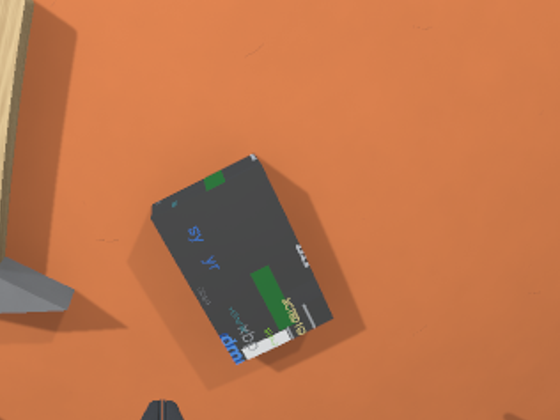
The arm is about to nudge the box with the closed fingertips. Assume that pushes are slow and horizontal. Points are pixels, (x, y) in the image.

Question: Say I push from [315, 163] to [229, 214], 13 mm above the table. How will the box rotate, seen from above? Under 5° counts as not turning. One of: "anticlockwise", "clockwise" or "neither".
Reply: anticlockwise
